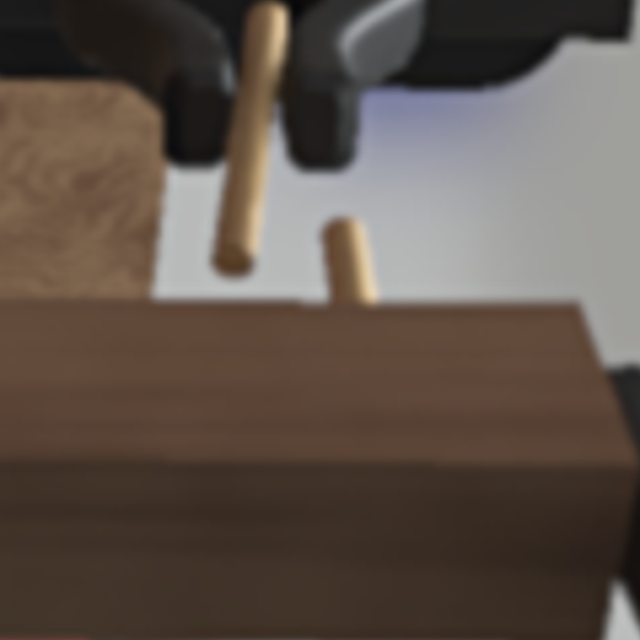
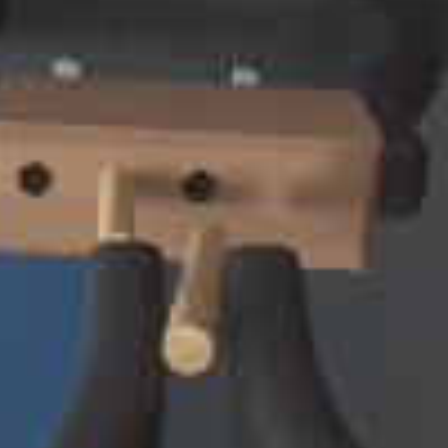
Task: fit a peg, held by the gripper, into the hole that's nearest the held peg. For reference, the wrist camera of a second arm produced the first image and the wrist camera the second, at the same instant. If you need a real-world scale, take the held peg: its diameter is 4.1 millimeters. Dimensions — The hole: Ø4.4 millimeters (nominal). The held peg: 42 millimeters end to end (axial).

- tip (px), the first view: (232, 262)
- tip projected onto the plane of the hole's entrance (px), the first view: (236, 362)
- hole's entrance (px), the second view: (200, 187)
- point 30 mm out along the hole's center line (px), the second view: (213, 286)
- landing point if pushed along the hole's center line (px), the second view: (202, 189)
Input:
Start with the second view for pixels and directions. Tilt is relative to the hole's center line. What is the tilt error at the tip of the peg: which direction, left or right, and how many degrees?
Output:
Right, 4°
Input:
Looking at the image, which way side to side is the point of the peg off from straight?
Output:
Right
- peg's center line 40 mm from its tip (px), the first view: (265, 31)
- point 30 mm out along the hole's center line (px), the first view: (232, 192)
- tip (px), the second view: (209, 240)
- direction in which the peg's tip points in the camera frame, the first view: [-0.14, 0.68, -0.72]
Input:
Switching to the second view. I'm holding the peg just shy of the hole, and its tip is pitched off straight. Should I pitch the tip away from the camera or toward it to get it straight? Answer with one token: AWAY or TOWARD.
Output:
TOWARD
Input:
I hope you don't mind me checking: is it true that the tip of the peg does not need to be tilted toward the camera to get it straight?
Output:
No
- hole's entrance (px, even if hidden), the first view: (240, 360)
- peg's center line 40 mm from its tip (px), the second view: (189, 341)
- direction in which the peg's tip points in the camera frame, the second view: [0.14, -0.23, 0.96]
